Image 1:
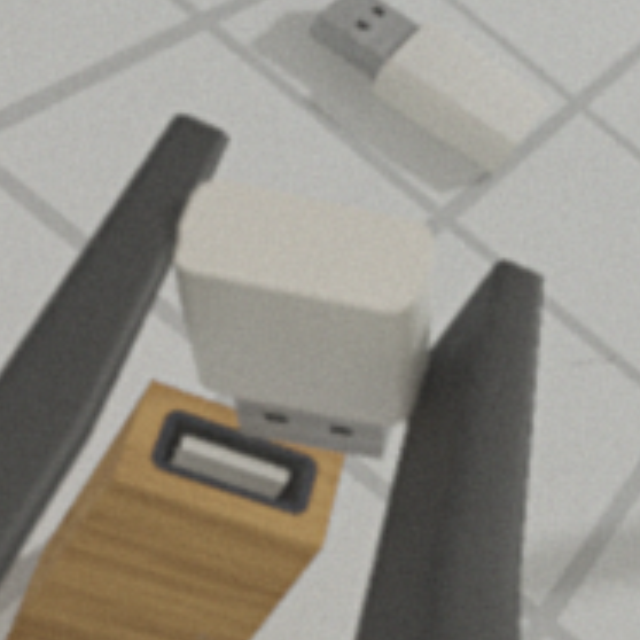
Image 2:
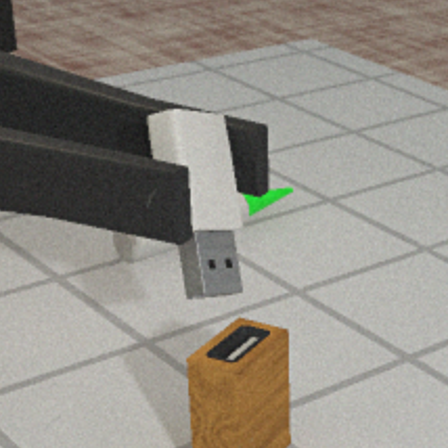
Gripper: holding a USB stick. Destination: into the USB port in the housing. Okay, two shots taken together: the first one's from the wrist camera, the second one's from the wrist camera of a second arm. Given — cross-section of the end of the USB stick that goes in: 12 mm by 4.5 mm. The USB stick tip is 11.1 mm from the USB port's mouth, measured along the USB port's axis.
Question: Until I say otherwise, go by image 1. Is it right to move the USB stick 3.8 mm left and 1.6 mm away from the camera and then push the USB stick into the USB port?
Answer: Not yet. Swing the USB stick's upper end 14° right and 27° away from the camera, pivoting on its lower end. Then make that move, and push it straight in.
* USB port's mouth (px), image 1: x=237, y=462
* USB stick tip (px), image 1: x=319, y=423
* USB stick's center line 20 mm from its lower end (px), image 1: x=312, y=328
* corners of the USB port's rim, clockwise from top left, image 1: x=177, y=418, x=308, y=464, x=296, y=506, x=161, y=460
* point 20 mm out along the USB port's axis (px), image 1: x=335, y=323
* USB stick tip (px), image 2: x=215, y=295
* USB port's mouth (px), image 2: x=238, y=343
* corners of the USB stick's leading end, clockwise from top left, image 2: x=185, y=299, x=205, y=295, x=244, y=292, x=225, y=296
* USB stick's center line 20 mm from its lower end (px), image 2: x=198, y=190
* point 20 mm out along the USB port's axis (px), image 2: x=234, y=248
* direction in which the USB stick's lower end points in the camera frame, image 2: [0.16, 0.99, 0.00]
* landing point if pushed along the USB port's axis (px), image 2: x=218, y=347
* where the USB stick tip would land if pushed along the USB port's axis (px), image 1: x=265, y=497

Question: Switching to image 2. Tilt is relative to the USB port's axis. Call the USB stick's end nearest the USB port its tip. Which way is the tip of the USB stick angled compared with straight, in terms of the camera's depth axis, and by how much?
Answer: Toward the camera, 29°

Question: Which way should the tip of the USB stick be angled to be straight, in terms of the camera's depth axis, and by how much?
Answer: Away from the camera, 29°
